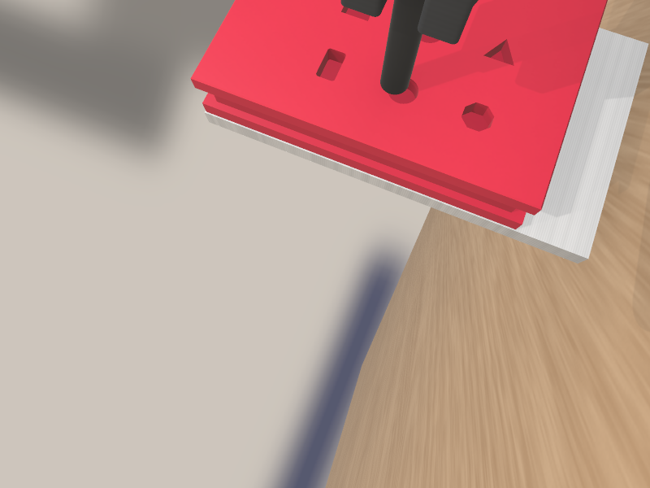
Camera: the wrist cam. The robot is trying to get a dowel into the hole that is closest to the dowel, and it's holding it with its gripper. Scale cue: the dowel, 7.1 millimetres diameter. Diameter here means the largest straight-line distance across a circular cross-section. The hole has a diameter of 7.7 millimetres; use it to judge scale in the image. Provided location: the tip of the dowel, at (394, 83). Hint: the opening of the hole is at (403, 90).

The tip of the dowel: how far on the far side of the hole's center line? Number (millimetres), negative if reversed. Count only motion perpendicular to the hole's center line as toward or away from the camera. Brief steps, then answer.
Tip at (394, 83), hole at (403, 90)
Gap along the axis ≈ 1.4 mm
Pushed straight in, it lands at (393, 86)
Its miss has a component of 1.8 px away from the camera
Scale that way ≈ 3.52 px/mm
Offset = 1.8 / 3.52 = 0.5 mm
Final answer: +0.5
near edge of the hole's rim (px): (399, 103)
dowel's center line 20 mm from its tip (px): (407, 23)
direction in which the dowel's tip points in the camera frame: [0.01, 0.28, 0.96]
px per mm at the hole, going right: 4.0
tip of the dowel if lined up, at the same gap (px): (403, 86)
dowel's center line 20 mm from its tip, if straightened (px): (407, 24)
